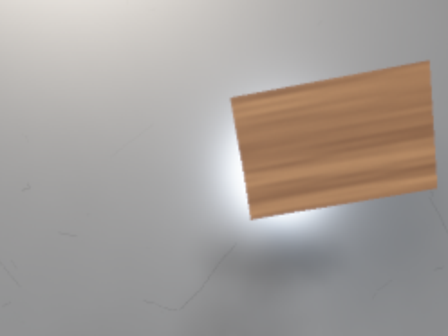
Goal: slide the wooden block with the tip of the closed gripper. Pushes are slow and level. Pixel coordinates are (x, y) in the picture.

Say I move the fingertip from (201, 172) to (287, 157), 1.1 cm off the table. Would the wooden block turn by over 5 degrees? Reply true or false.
false
